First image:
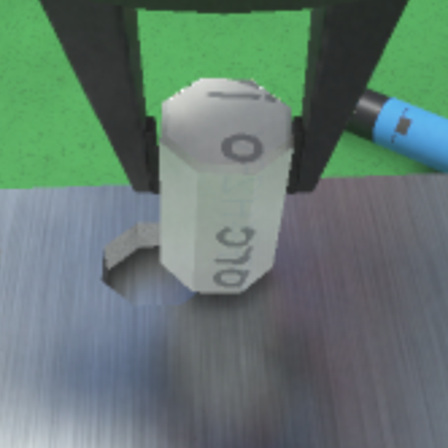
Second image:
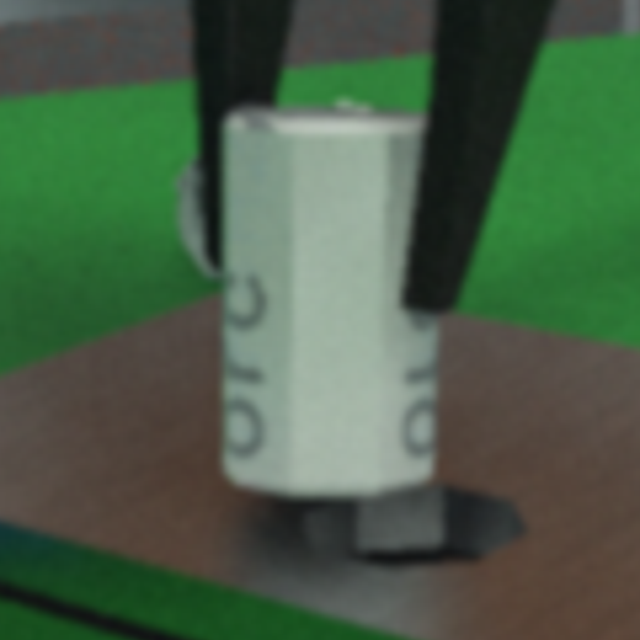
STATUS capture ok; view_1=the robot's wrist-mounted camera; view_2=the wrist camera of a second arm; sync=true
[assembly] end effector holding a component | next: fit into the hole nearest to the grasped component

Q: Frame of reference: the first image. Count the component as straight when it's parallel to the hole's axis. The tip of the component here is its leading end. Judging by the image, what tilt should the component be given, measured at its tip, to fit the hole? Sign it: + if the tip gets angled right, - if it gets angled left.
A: 3°
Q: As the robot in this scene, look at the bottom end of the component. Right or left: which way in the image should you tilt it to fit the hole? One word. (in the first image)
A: right
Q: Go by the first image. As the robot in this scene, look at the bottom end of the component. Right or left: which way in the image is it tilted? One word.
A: left
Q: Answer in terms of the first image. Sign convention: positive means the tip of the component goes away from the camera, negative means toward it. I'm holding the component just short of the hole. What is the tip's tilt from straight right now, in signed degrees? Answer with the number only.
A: 8
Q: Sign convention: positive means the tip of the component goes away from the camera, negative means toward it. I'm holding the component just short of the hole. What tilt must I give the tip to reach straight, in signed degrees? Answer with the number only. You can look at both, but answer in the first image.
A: -8
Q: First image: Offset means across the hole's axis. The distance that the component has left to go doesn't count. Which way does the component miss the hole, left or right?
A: right
